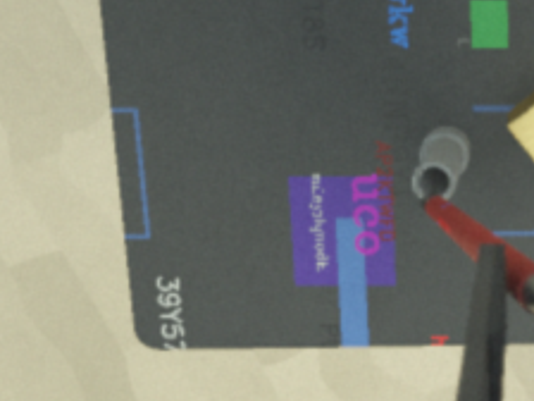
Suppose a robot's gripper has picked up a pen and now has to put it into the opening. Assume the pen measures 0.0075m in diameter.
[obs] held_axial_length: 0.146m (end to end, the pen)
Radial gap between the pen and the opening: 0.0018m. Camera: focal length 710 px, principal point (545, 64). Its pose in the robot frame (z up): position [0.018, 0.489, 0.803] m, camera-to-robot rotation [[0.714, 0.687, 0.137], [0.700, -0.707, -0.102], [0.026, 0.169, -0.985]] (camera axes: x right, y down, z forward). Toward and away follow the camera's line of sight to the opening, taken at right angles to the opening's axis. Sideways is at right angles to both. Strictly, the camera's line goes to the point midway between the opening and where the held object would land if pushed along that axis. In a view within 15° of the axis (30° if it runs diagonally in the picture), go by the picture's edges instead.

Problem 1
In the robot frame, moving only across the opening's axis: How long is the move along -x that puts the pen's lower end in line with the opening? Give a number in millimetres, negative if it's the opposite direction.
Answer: 3.6
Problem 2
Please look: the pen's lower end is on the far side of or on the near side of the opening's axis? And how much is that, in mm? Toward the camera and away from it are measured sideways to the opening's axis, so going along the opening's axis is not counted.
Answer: far side, 5.9 mm
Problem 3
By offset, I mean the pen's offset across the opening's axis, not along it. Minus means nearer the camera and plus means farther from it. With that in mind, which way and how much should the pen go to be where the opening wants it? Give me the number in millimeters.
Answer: -5.9 mm
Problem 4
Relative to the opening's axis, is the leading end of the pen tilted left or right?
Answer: left
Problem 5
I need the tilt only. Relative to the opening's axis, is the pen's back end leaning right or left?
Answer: right
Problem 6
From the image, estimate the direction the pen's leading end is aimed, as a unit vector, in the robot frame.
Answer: [-0.03, -0.35, -0.94]
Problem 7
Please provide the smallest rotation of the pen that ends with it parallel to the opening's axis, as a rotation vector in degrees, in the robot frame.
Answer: [21, -2, 0]
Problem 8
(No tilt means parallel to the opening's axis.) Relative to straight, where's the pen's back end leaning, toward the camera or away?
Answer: It's leaning toward the camera.
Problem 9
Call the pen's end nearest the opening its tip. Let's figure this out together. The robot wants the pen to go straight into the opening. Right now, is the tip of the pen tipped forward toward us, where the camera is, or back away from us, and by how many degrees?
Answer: Back away from us, 18.4 degrees.
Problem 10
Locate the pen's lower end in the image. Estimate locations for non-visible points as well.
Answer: (430, 202)
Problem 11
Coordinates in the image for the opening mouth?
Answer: (434, 182)
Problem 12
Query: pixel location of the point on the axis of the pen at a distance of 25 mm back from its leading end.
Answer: (441, 211)
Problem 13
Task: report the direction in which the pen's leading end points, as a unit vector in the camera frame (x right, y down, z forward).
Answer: [-0.29, 0.07, 0.95]
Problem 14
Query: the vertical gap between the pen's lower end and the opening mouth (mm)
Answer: 3.5 mm
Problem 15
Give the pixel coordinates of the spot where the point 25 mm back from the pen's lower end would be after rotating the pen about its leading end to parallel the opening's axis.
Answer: (420, 230)
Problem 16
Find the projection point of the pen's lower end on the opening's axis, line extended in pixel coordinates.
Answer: (432, 185)
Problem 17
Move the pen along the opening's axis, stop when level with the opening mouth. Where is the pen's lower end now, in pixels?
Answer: (432, 198)
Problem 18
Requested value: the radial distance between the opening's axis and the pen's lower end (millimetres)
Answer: 6.1 mm
